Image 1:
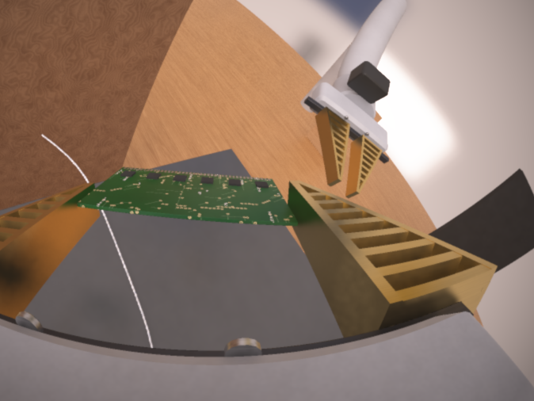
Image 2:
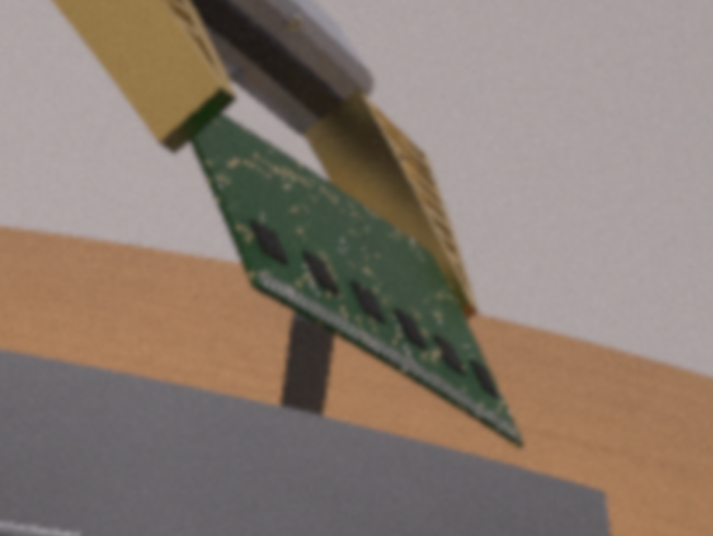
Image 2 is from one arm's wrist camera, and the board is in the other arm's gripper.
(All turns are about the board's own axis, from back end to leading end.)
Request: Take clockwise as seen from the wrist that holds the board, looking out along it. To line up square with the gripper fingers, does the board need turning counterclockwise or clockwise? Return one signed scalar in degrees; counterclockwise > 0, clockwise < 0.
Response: 5.6

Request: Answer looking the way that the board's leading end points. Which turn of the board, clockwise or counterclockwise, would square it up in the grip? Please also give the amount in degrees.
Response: 5.6° counterclockwise
